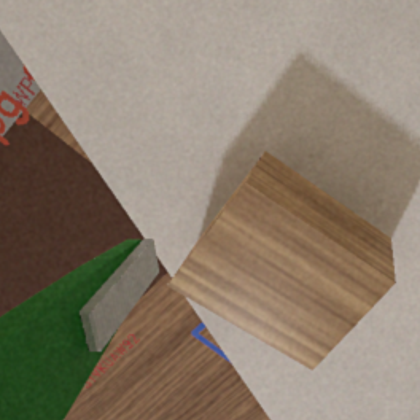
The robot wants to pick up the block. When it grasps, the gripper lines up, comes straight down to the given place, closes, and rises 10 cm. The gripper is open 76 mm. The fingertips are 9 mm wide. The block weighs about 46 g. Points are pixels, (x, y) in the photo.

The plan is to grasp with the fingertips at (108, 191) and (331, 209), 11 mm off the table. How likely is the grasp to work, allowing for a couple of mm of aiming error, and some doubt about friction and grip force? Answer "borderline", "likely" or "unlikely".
unlikely
